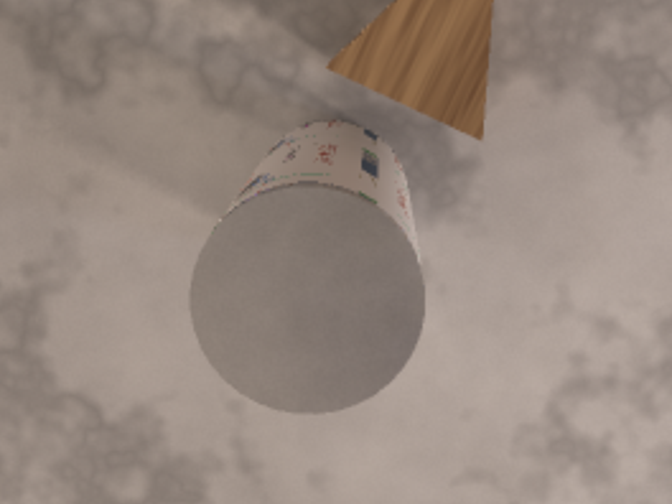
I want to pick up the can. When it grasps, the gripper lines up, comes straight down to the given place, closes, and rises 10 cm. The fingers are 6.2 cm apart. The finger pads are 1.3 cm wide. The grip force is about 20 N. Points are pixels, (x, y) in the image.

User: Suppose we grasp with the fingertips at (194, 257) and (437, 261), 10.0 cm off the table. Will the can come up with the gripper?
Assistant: Yes
